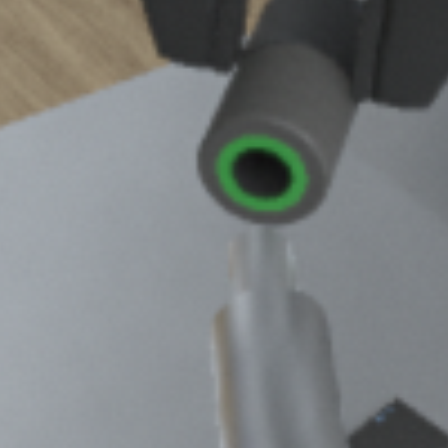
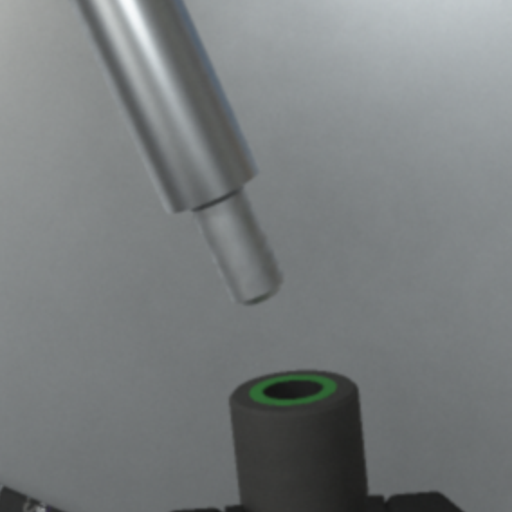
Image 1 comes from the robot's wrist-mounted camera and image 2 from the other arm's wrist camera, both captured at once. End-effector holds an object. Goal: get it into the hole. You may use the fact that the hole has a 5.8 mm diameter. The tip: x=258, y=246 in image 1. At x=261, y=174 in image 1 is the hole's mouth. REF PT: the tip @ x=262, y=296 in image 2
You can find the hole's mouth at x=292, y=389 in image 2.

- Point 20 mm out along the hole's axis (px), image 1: x=203, y=316
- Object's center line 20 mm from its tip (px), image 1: x=278, y=407
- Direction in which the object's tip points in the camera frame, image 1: [-0.01, -0.69, 0.72]
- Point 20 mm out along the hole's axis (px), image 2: x=271, y=179
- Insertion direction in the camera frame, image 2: [0.11, 0.99, 0.11]
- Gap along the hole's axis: 9.0 mm
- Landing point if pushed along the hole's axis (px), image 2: x=271, y=388
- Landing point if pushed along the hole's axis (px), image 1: x=282, y=185
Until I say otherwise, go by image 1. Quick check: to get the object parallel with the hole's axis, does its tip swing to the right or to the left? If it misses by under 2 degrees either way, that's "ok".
Right
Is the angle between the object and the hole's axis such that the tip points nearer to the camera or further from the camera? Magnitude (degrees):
Further, 5 degrees
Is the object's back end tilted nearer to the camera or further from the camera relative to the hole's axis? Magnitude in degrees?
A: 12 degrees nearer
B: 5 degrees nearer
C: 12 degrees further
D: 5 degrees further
B
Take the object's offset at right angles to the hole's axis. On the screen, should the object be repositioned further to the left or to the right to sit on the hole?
It should be repositioned further to the left.
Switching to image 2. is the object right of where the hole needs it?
no
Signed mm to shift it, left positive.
-2.0 mm
